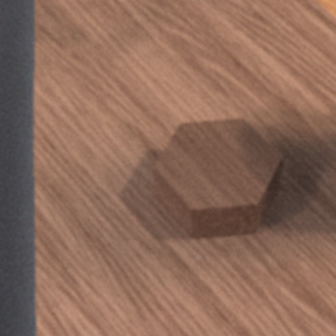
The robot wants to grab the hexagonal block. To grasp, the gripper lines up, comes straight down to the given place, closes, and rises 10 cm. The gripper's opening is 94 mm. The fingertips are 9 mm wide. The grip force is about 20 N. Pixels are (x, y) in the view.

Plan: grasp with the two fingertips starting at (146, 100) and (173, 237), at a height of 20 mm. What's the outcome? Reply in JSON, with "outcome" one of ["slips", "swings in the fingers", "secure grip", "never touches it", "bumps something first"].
{"outcome": "slips"}
